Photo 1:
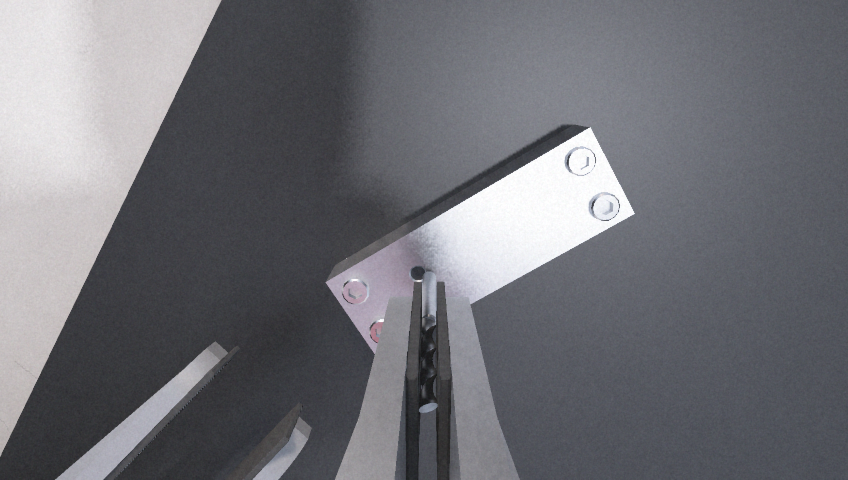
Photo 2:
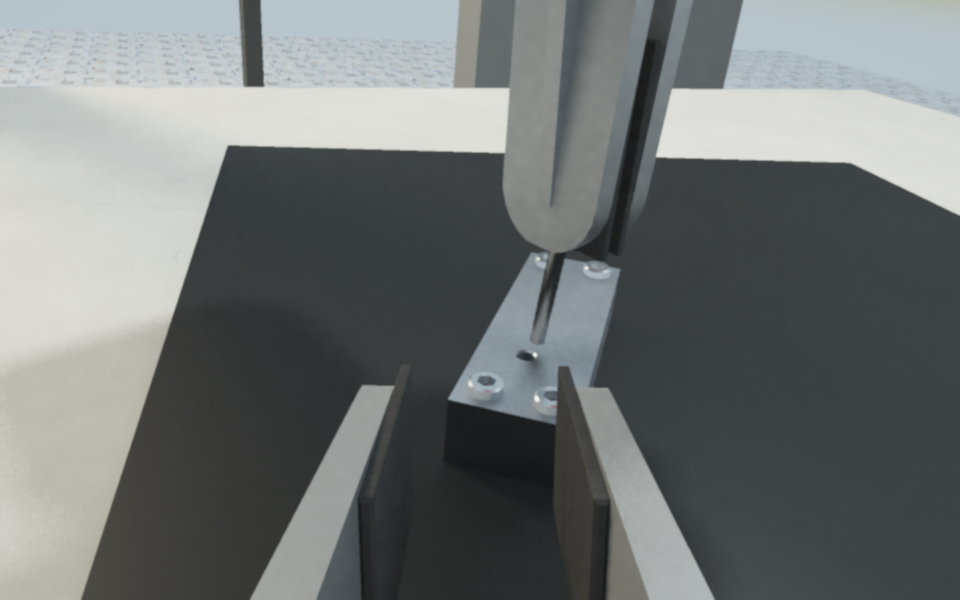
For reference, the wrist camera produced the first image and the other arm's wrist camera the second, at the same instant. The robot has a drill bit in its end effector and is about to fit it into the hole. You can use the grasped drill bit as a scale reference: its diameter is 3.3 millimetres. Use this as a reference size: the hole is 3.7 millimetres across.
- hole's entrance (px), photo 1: [418, 273]
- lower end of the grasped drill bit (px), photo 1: [429, 277]
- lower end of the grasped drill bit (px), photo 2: [536, 341]
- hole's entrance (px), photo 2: [526, 355]
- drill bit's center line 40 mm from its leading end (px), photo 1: [428, 374]
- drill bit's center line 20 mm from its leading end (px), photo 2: [557, 254]
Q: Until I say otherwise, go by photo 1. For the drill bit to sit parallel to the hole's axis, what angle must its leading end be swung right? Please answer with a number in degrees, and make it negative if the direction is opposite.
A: 0
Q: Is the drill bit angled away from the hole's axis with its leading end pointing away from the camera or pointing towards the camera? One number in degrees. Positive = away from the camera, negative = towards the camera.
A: -5
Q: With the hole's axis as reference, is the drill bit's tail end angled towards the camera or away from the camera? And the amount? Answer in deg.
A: away, 5 degrees
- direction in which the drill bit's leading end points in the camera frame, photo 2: [-0.15, 0.85, 0.51]
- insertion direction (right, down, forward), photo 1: [0.01, -0.25, 0.97]
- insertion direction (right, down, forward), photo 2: [-0.09, 0.89, 0.45]
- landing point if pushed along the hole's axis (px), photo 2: [535, 351]
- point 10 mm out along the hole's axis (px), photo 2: [532, 311]
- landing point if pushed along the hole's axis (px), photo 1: [429, 274]
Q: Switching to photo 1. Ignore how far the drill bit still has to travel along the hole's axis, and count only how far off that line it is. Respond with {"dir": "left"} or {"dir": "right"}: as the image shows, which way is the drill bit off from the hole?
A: {"dir": "right"}
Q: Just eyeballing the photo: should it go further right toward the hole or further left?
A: It should go further left.
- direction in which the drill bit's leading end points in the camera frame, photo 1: [0.01, -0.34, 0.94]
